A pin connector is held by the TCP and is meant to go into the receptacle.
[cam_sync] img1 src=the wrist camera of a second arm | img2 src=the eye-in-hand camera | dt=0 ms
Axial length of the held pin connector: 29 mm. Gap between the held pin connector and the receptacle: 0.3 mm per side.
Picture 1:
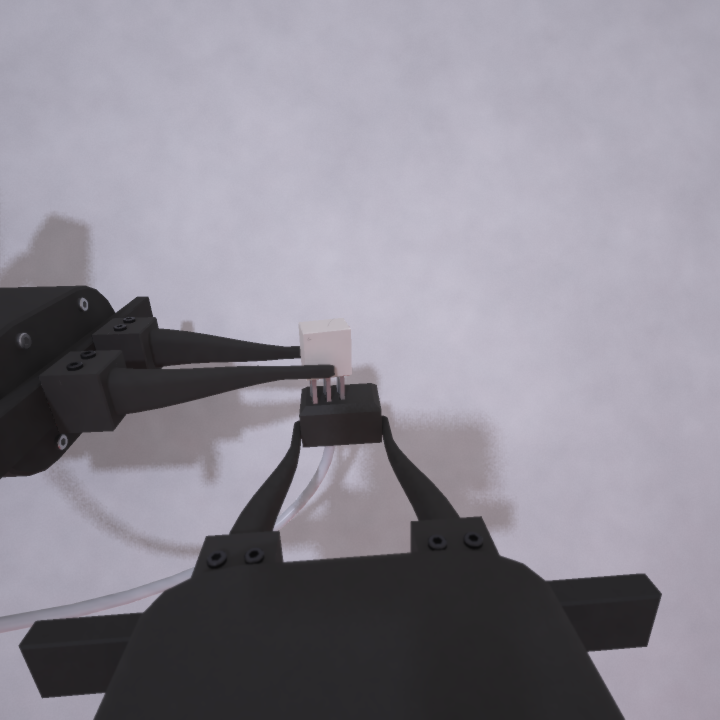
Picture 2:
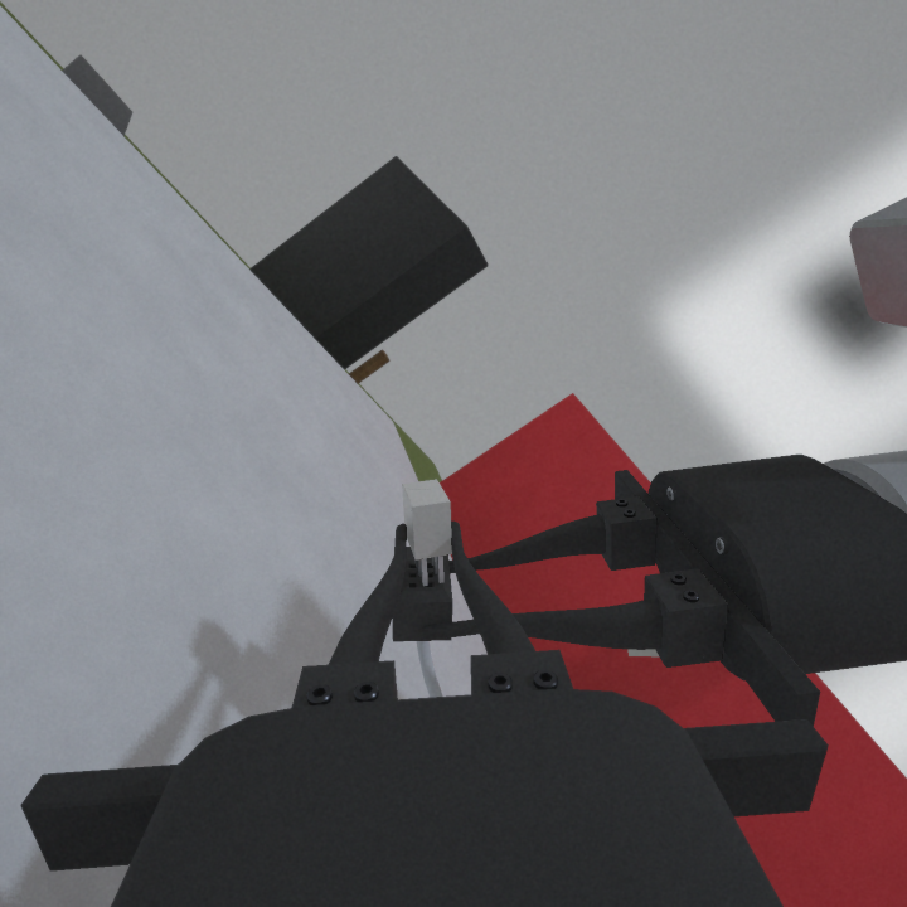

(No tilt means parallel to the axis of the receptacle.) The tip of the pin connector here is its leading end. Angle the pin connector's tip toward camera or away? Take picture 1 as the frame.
away
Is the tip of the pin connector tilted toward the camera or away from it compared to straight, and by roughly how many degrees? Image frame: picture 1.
Toward the camera, 3°
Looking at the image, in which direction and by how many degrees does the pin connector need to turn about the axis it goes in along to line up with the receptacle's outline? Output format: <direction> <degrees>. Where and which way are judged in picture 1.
clockwise 12
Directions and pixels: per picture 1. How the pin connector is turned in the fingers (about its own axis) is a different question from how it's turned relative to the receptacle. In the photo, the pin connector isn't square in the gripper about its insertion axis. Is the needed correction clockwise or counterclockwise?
Clockwise
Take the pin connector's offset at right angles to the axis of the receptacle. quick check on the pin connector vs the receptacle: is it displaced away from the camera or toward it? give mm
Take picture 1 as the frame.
toward the camera, 2.6 mm
